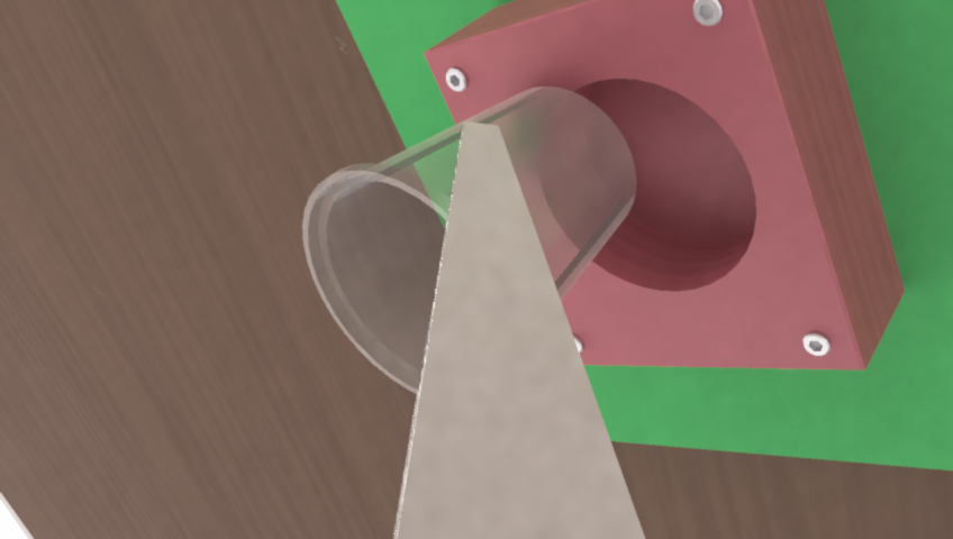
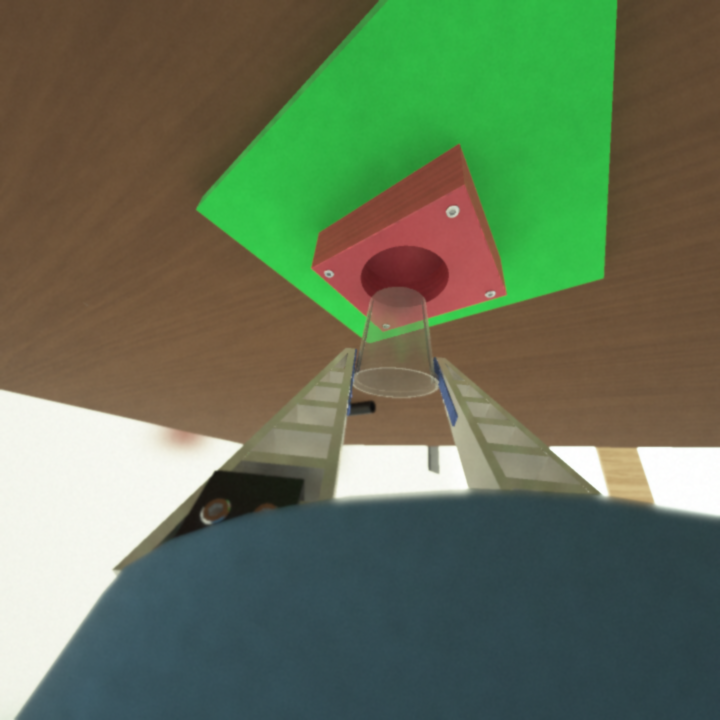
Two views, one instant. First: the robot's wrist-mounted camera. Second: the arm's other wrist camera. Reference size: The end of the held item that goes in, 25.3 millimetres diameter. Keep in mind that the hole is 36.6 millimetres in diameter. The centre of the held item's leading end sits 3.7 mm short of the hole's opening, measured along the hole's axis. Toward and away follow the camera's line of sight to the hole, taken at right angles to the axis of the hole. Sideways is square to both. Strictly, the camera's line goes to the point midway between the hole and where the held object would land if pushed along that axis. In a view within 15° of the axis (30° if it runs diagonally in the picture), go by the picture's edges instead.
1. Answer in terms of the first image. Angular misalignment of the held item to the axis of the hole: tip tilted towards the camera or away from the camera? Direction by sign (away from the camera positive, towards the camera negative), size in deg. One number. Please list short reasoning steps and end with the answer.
If it were straight, the held item would be seen about 42° from end-on
It's seen about 43° from end-on
Its back end leans 43 - 42 = 1° away from the camera, so its tip points towards the camera
So: -1
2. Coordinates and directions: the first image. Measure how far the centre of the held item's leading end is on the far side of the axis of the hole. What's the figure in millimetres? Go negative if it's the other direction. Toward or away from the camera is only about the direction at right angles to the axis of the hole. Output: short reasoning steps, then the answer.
The first image: tip at [563, 163], hole at [640, 191]
The second image: tip at [397, 304], hole at [403, 280]
Let g be the gap along the axis, d the offset away from the first image's camera, and s the offset downward in the first image
s ≈ -11.2 mm
In the first image it looks 4.9 mm out along the axis: 0.64 g + 0.76 d + 0.05 s = 4.9
In the second image it looks -2.5 mm across the axis (right is positive): 0.85 d + 0.53 s = -2.5
Solving: g = 3.7 mm, d = 4.0 mm
So: +4.0
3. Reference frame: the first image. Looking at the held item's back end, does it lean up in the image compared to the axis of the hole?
Yes
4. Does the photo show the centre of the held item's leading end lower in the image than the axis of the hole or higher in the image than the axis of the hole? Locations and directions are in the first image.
Higher
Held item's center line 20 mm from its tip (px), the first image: [487, 226]
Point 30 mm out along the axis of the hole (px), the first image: [537, 298]
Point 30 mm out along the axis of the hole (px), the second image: [401, 342]
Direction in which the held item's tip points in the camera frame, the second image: [0.09, -0.91, 0.40]
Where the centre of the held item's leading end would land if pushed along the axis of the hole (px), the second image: [397, 298]
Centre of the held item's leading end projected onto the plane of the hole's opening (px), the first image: [575, 153]
